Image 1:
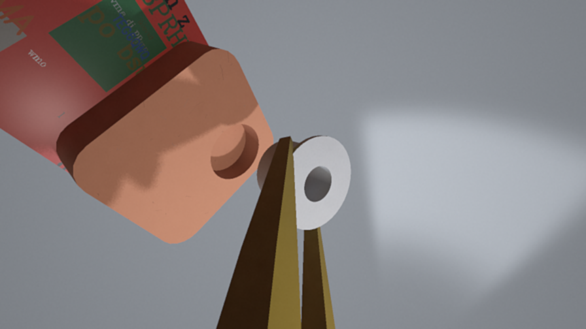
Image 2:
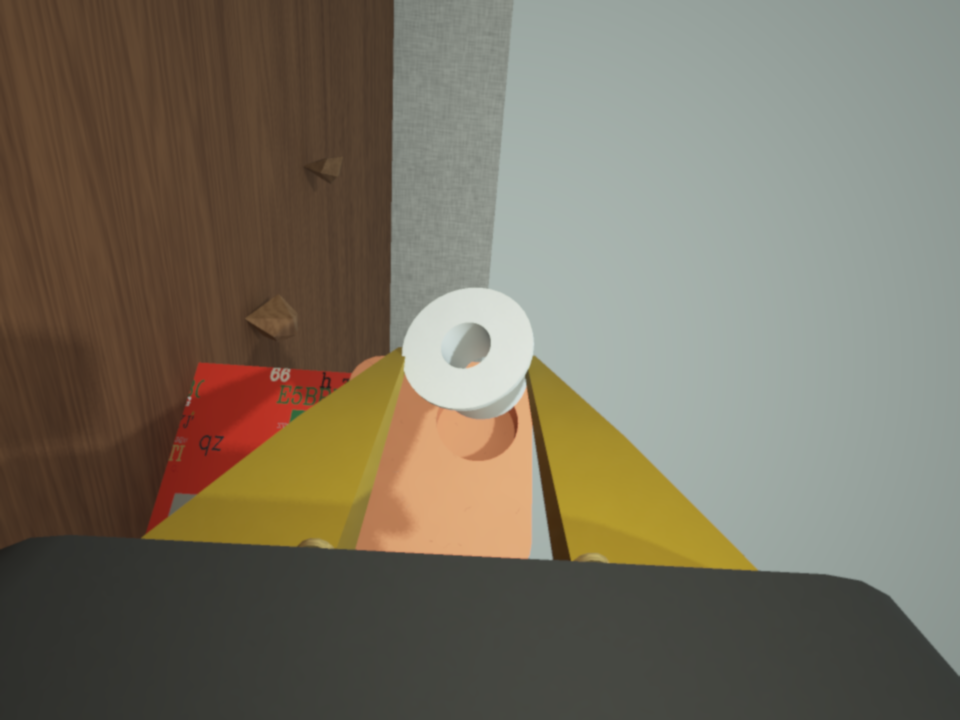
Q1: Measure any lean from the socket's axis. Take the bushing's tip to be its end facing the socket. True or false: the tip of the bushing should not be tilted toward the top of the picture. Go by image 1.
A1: False
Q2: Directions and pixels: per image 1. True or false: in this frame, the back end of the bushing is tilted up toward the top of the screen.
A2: True
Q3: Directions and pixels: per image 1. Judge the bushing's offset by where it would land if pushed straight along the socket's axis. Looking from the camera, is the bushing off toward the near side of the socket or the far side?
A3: Far side
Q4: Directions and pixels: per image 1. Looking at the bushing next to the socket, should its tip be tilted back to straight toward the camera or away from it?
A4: Its tip should be tilted back toward the camera.
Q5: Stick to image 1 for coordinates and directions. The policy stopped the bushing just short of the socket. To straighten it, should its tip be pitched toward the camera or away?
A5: Its tip should be pitched toward the camera.
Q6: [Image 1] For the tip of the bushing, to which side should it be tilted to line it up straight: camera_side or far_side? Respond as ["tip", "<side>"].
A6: ["tip", "camera_side"]
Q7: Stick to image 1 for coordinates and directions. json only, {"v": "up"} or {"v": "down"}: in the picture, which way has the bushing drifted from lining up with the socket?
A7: {"v": "up"}
